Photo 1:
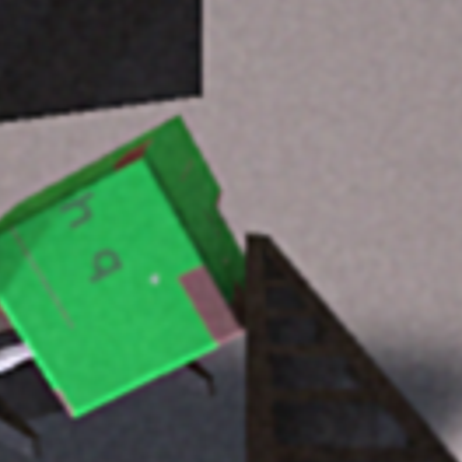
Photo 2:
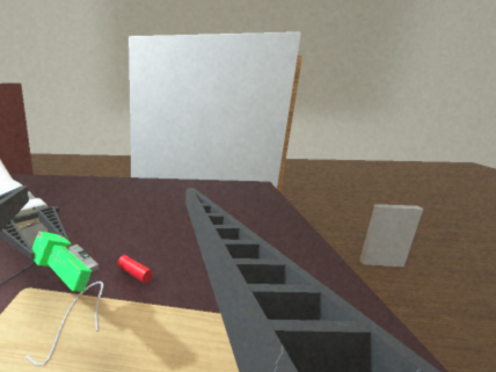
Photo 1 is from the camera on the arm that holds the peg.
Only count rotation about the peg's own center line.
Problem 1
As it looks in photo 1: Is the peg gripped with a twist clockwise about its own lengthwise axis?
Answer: No

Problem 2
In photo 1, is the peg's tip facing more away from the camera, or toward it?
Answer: Away

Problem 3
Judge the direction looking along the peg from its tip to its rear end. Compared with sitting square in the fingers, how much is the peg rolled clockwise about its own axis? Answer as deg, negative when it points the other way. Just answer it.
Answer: +29
